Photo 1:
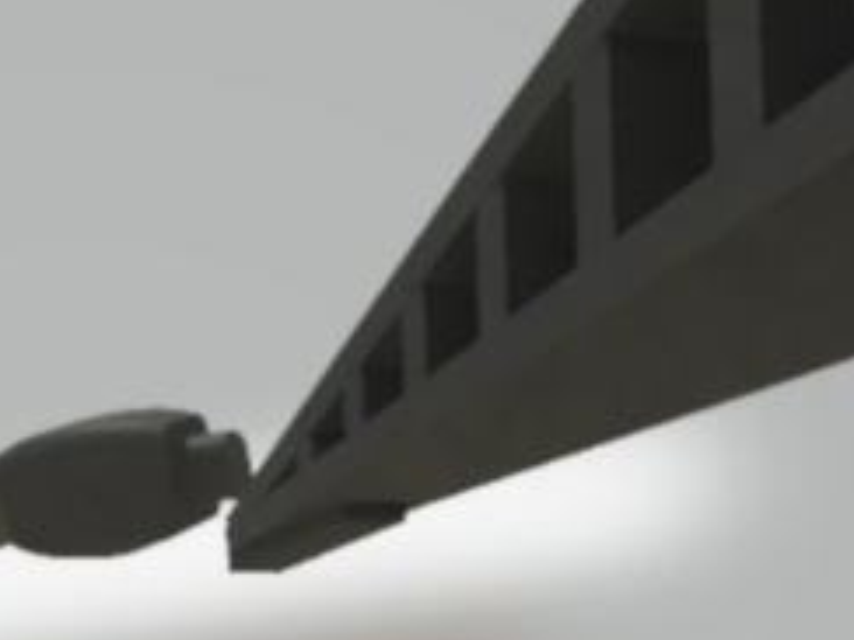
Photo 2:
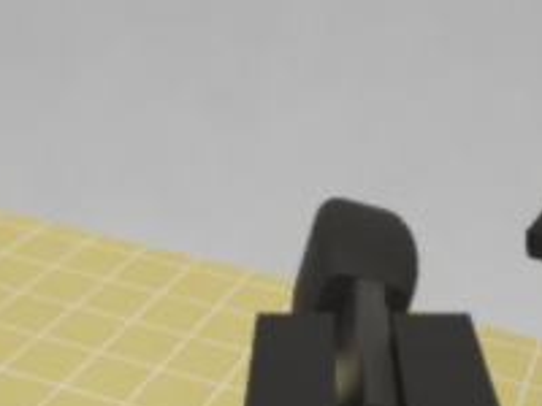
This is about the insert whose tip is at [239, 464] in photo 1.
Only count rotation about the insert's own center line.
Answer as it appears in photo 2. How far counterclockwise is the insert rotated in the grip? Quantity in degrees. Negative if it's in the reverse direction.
-16
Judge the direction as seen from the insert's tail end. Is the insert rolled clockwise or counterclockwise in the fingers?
clockwise
